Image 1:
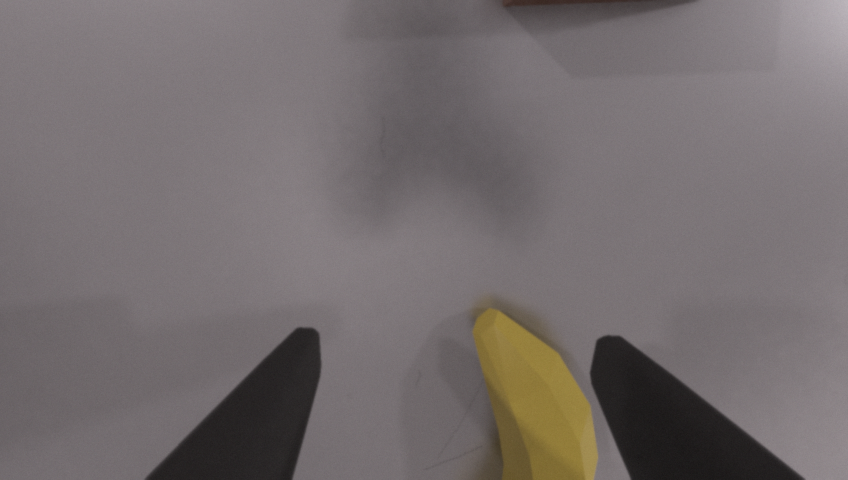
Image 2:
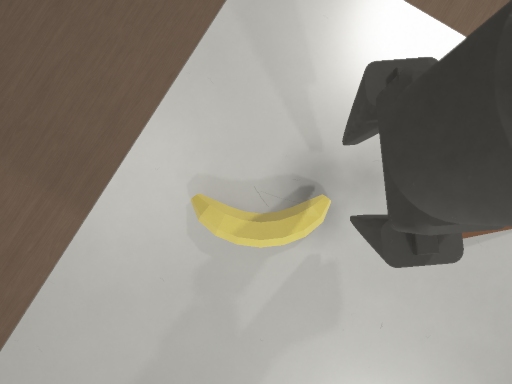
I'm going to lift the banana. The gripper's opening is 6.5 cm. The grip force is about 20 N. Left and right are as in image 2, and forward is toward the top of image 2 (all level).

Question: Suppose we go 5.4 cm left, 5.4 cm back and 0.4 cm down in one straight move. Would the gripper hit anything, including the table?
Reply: No.
